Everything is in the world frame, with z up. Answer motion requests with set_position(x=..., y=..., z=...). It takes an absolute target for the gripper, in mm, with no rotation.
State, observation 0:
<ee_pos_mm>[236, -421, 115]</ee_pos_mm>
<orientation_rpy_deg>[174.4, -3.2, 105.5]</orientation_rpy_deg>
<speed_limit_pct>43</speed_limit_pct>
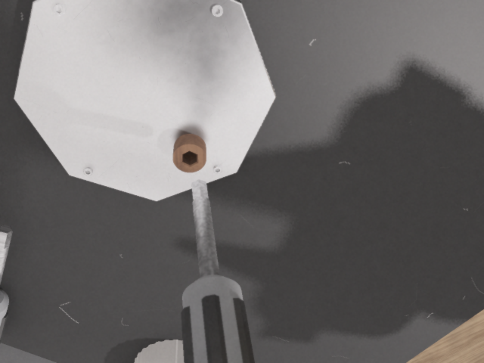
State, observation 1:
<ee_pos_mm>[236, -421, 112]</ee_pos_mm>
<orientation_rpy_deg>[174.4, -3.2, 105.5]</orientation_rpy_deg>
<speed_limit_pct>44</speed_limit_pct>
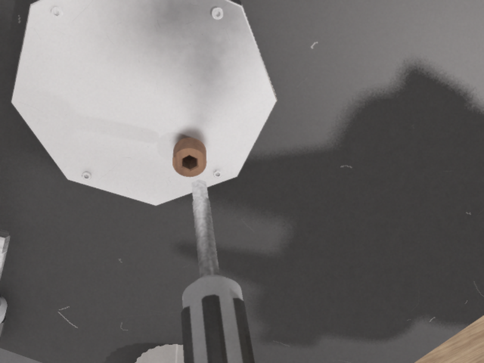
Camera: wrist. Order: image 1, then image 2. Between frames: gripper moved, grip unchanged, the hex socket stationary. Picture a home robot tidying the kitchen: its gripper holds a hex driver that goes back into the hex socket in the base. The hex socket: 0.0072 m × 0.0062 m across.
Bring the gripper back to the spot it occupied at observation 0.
set_position(x=236, y=-421, z=115)
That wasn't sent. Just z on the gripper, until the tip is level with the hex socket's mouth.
set_position(x=236, y=-421, z=96)
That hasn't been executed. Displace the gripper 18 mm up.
set_position(x=236, y=-421, z=130)
